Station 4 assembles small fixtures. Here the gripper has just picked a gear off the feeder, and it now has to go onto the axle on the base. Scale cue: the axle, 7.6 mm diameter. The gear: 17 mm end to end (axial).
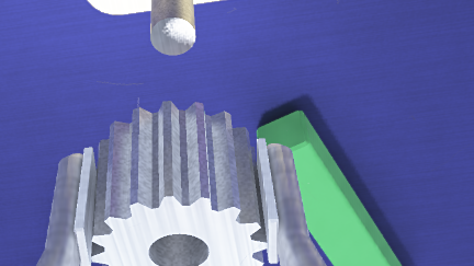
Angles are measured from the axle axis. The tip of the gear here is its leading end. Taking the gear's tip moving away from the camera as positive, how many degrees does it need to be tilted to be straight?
7°

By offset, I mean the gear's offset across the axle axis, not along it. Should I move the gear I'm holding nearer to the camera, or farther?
I should move it nearer.

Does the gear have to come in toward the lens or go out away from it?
in

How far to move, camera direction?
9.2 mm toward the camera.
